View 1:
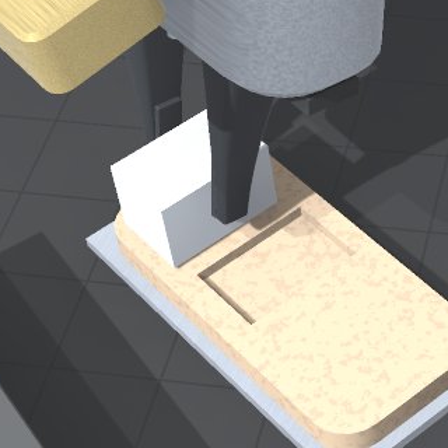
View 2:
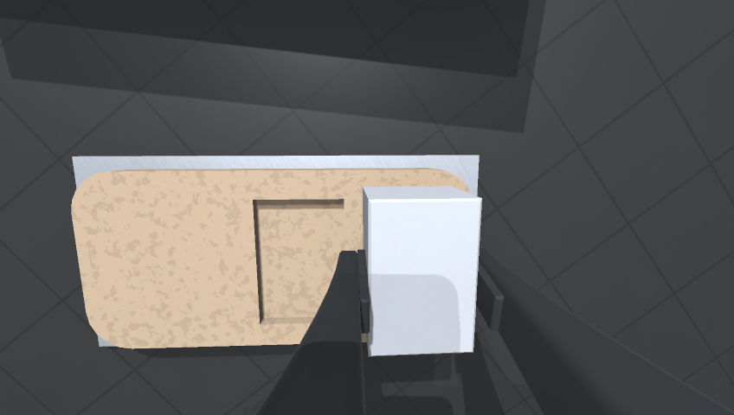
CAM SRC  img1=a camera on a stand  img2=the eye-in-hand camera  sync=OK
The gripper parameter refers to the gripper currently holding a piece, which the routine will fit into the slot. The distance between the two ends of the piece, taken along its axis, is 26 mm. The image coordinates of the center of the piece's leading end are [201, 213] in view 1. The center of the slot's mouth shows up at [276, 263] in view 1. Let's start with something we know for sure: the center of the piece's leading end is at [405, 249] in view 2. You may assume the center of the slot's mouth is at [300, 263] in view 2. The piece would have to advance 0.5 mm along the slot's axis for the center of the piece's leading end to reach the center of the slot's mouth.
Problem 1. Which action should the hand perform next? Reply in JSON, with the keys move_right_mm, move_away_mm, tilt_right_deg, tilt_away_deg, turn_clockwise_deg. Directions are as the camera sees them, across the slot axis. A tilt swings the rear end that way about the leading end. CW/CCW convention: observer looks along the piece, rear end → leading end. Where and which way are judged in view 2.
{"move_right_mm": -32.6, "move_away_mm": 3.6, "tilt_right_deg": -1, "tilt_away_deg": 0, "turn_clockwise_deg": 0}
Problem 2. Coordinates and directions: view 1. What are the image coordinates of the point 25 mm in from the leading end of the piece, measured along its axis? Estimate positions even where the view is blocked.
[189, 156]
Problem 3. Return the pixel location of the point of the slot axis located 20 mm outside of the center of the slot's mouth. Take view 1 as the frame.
[268, 219]
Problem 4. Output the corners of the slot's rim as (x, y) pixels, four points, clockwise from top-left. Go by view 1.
[196, 274], [300, 206], [355, 253], [251, 325]
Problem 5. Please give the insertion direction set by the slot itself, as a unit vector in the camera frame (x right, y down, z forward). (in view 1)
[0.03, 0.72, 0.69]
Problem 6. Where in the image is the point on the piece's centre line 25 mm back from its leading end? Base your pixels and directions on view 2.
[423, 279]
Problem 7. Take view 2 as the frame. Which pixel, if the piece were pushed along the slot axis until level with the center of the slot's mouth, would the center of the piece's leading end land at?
[405, 248]
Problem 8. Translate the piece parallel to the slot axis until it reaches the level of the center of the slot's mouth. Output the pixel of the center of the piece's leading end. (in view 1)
[202, 214]
